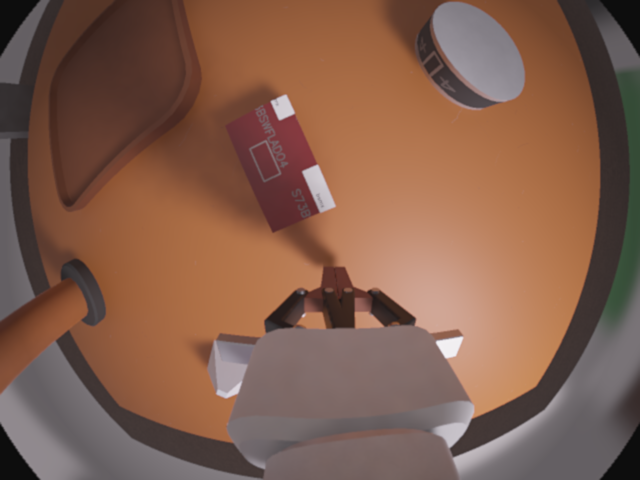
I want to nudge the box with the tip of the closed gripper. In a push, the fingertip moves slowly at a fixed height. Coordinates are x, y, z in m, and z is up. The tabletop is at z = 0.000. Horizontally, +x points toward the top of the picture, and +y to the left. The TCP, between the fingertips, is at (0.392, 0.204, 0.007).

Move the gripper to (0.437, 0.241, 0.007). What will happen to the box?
It slides, and turns clockwise by about 15° (seen from above).

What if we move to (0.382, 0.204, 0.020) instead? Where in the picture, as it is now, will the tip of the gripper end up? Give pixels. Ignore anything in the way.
(335, 293)

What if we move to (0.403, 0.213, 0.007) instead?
(322, 258)

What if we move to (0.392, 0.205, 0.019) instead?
(334, 279)
